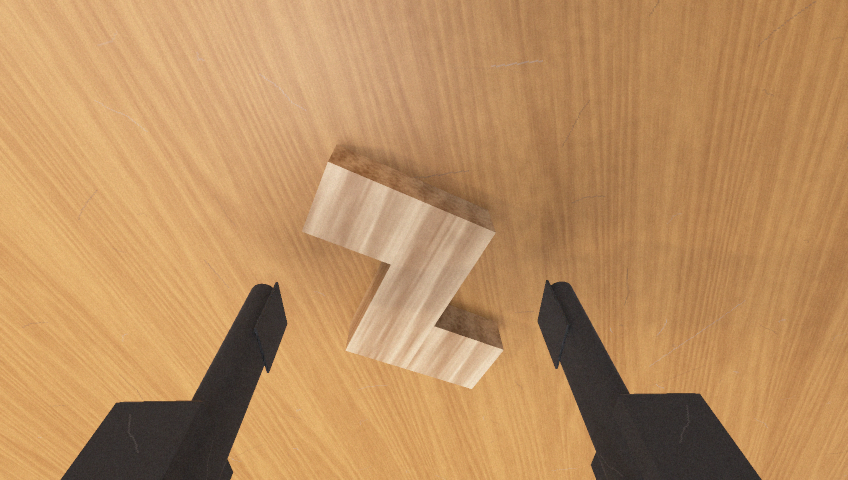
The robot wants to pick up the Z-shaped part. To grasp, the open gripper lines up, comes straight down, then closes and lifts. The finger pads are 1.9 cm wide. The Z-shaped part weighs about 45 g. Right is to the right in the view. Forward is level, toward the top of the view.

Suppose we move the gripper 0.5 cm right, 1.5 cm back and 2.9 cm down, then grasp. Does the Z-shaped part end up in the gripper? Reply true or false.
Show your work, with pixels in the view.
Open fingertips: (320, 285) and (529, 283)
Their height above the table: 0.7 cm
Way in: clear.
The fingers overlap it by 1.1 cm from their tips.
Width at the pads: 3.7 cm
Once gripped, the pads press on it head-on.
Weight: about 45 g
Center of mass: (413, 283), 0.3 cm horizontally from the middle of where it's gripped
The pads can hold that.
Answer: true
